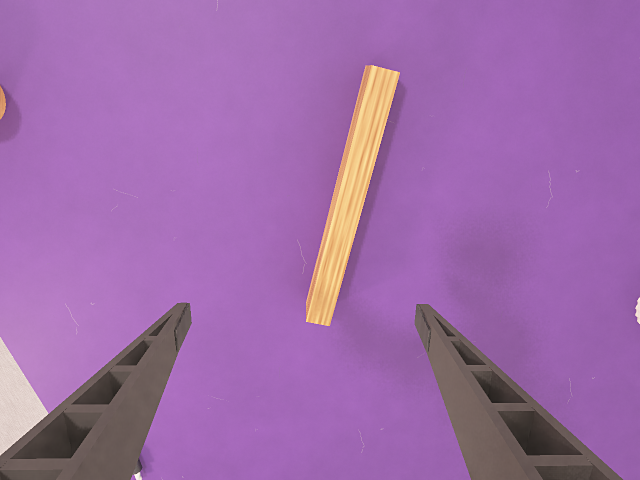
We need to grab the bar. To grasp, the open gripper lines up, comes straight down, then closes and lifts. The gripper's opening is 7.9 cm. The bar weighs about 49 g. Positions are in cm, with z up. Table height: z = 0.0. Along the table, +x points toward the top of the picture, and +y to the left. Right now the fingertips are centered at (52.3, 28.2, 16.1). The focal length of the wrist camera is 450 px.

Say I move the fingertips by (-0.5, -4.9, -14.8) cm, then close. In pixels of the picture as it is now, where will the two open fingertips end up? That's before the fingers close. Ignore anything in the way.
(319, 205) and (437, 207)

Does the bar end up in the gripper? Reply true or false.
true

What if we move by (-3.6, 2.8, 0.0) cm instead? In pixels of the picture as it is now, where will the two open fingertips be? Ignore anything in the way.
(126, 399) and (335, 398)

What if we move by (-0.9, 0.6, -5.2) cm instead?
(206, 274) and (375, 275)

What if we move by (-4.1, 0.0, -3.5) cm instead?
(218, 354) and (391, 355)

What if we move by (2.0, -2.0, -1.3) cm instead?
(250, 245) and (466, 247)

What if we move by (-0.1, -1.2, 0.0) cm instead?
(226, 314) and (449, 315)

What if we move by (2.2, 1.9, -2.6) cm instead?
(152, 230) and (356, 232)

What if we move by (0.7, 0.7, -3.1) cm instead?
(189, 260) and (382, 261)

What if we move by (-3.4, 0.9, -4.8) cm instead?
(202, 325) and (368, 325)
